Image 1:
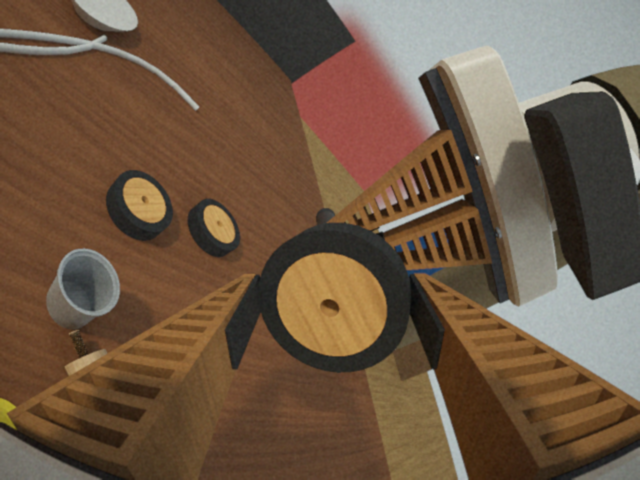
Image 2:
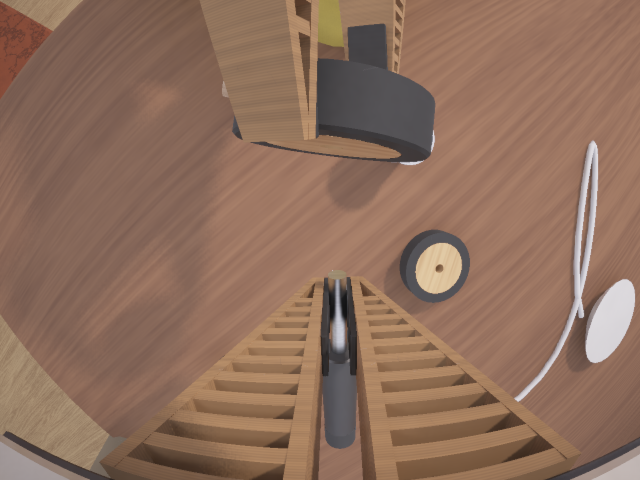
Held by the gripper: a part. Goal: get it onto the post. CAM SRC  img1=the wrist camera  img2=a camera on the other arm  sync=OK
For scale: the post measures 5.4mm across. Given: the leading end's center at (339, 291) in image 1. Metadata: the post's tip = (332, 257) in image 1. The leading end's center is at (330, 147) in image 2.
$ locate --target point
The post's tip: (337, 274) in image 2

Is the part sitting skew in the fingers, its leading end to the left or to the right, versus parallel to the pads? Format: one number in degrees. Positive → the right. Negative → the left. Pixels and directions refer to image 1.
14.2
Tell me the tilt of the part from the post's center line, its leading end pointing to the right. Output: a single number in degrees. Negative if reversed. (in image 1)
16.9
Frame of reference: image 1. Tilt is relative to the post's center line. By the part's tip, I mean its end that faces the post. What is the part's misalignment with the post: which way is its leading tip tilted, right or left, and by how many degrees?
Right, 16.9 degrees
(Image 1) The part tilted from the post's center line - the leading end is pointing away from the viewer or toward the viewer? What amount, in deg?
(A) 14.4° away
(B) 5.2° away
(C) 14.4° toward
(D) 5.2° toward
B
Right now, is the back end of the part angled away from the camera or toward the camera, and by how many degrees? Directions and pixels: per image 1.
Toward the camera, 5.2 degrees
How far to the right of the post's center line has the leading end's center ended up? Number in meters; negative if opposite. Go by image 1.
0.0007
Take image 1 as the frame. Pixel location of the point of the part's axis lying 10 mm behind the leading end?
(332, 303)
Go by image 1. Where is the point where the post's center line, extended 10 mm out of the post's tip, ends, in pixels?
(333, 264)
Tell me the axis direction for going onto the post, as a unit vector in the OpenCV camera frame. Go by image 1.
[-0.02, -0.27, 0.96]
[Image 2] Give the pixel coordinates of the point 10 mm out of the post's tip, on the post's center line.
(336, 243)
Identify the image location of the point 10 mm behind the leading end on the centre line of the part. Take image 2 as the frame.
(335, 108)
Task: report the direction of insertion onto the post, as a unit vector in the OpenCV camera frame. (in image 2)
[0.05, 0.91, 0.41]
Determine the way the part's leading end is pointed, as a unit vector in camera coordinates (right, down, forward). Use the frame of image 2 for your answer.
[-0.12, 0.98, 0.16]
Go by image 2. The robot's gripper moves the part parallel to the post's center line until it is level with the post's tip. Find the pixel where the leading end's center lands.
(335, 275)
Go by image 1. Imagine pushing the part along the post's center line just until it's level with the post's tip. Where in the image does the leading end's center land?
(333, 257)
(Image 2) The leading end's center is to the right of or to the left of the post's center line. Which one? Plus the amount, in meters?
left, 0.0005 m
